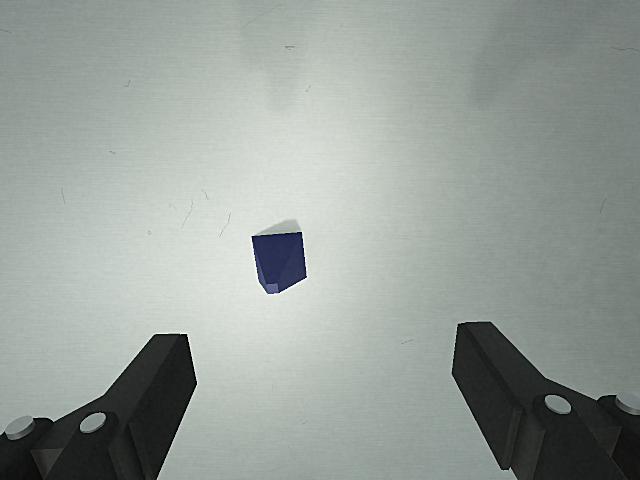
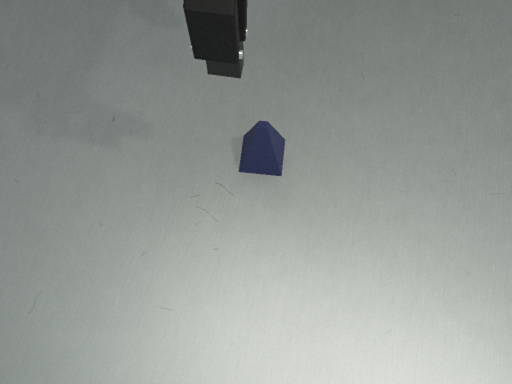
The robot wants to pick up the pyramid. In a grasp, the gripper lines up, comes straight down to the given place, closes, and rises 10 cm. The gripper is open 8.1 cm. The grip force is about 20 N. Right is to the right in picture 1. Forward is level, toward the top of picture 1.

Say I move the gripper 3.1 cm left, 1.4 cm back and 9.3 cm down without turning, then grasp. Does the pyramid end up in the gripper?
Yes
